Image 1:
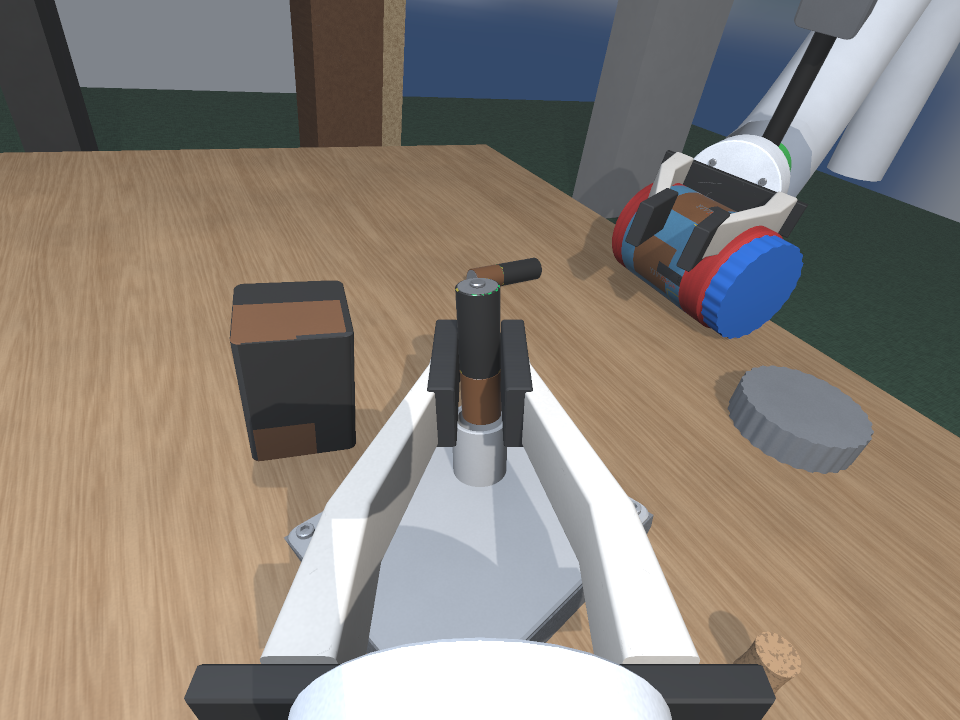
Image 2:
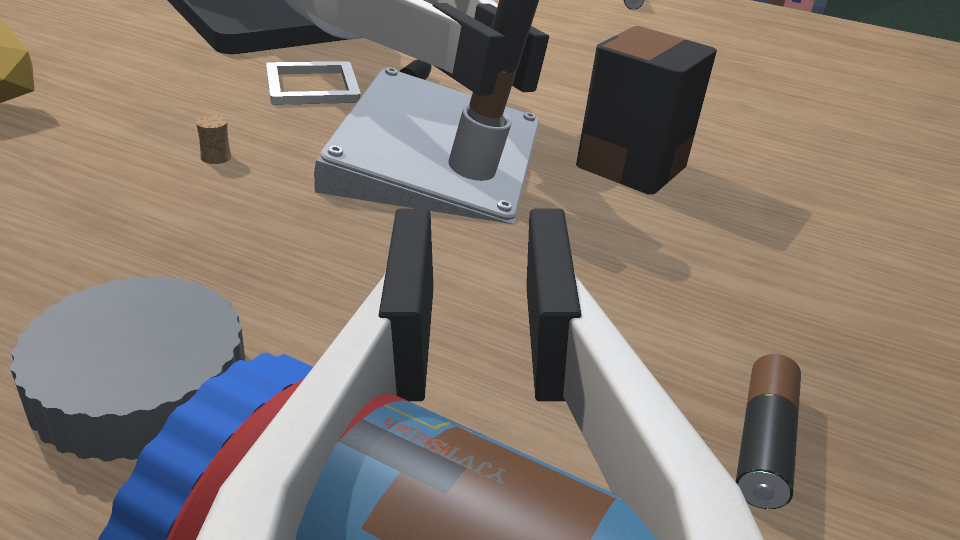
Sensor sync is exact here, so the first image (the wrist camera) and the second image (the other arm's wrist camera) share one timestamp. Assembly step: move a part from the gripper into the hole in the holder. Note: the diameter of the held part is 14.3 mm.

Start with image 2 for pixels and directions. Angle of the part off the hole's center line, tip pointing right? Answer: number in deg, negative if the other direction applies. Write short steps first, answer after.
Tip at (485, 110)
30 mm back along its center line: (507, 39)
If it were straight, that would be at (506, 40)
The difference has a component of 0.3 px right
At about 2.61 px/mm, that's 0.3 / 2.61 = 0.1 mm
Its back end leans asin(0.1 / 30) = 0° that way
=> 0
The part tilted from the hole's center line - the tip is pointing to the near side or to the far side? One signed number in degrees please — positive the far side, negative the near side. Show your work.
If it were straight, the part would be seen about 65° from end-on
It's seen about 67° from end-on
Its back end leans 67 - 65 = 2° to the far side, so its tip points to the near side
=> -2
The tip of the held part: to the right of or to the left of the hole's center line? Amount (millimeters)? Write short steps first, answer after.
Tip at (485, 110), hole at (487, 115)
Gap along the axis ≈ 1.9 mm
Pushed straight in, it lands at (484, 114)
Its miss has a component of 3.1 px left
Scale that way ≈ 2.46 px/mm
Offset = 3.1 / 2.46 = 1.3 mm
=> 1.3 mm left
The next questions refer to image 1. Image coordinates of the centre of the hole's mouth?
(479, 416)
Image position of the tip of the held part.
(481, 413)
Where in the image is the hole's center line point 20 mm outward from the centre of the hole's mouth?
(479, 369)
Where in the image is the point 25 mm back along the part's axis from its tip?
(479, 354)
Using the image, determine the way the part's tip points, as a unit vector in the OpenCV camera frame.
[0.03, 0.86, 0.51]
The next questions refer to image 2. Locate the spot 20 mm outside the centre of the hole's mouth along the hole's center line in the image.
(501, 70)
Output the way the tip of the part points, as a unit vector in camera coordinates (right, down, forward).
[-0.27, 0.79, 0.55]
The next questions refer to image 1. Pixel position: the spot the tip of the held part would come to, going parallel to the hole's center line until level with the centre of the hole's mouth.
(481, 418)
